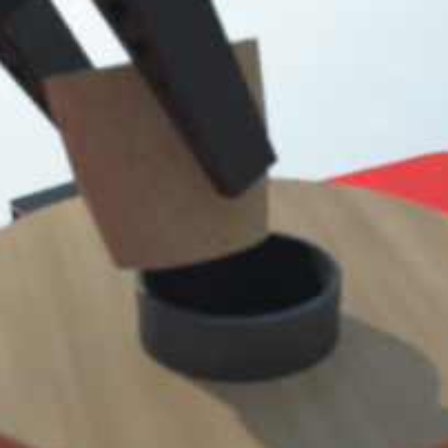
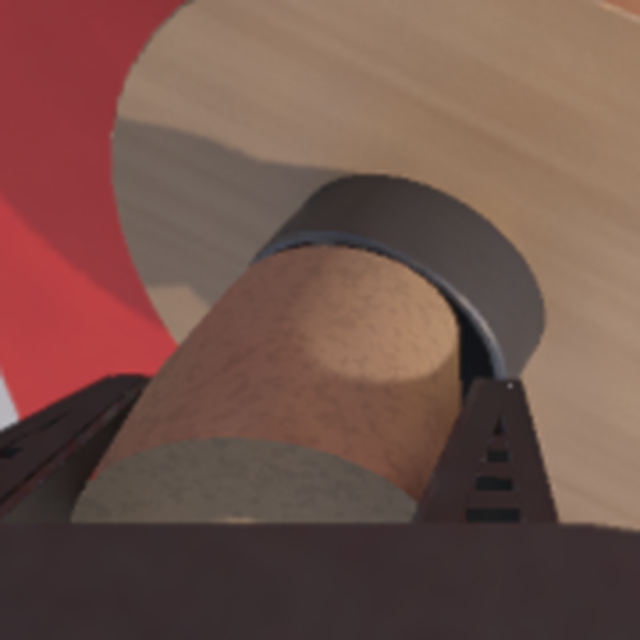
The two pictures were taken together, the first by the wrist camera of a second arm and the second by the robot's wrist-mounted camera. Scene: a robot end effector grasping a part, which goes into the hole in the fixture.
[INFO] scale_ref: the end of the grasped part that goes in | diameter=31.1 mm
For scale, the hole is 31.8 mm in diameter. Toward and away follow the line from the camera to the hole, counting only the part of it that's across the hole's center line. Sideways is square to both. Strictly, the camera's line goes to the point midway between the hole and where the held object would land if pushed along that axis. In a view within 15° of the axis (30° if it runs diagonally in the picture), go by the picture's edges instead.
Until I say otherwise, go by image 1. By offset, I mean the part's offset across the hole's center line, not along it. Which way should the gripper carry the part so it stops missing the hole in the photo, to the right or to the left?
It should carry it to the right.

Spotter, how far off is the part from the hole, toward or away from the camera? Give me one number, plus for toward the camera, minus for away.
+4 mm

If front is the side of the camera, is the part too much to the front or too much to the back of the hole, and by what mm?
Too much to the front, 4 mm.

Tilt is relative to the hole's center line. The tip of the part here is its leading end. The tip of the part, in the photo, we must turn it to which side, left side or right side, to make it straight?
left

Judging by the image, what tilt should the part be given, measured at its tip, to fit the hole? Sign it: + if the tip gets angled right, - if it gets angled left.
-10°

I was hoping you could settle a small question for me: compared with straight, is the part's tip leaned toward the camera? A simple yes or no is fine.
Yes

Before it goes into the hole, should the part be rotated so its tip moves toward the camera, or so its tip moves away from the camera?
It should be rotated so its tip moves away from the camera.

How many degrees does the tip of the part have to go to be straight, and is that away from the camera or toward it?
14°, away from the camera
